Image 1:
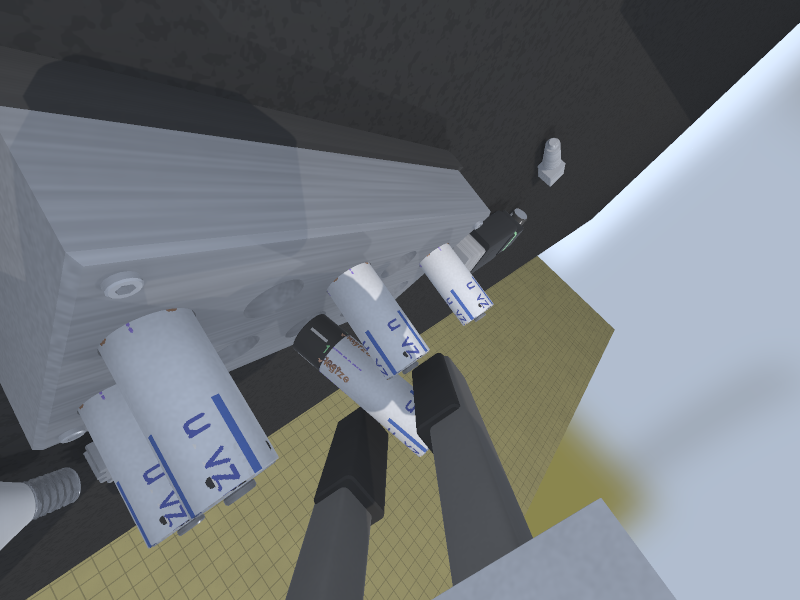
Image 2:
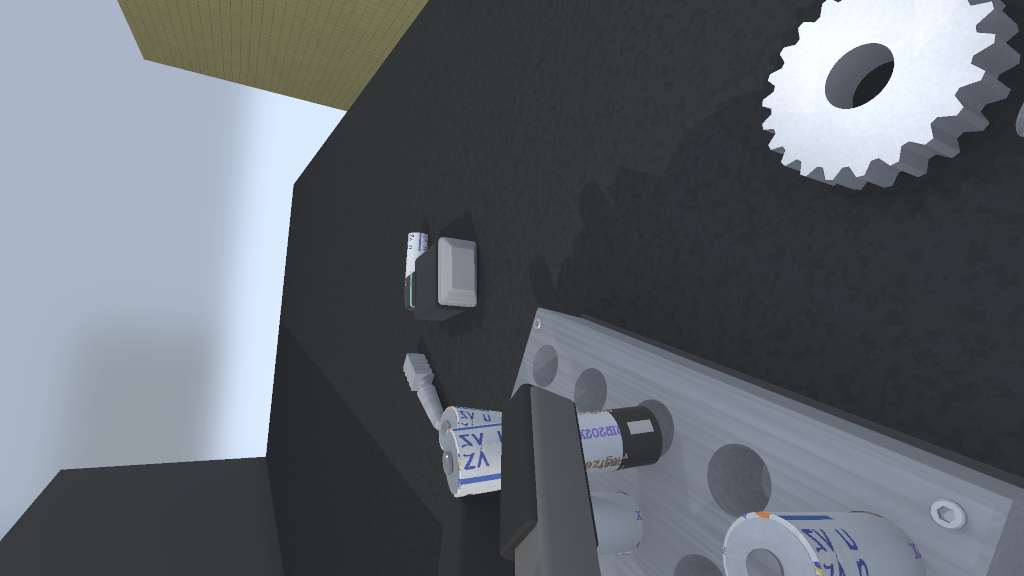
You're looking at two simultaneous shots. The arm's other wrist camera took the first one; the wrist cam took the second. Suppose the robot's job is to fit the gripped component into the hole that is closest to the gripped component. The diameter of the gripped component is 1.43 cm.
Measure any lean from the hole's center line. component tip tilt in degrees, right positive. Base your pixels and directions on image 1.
-15.8
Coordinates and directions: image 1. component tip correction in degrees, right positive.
15.8
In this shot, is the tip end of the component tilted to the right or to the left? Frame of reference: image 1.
It's tilted to the left.
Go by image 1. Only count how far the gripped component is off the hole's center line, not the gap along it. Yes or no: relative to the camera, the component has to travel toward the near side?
No
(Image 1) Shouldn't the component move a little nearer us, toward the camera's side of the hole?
No
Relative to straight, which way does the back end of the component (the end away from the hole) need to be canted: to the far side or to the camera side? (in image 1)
Far side
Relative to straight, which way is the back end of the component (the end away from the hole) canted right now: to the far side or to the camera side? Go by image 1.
Camera side
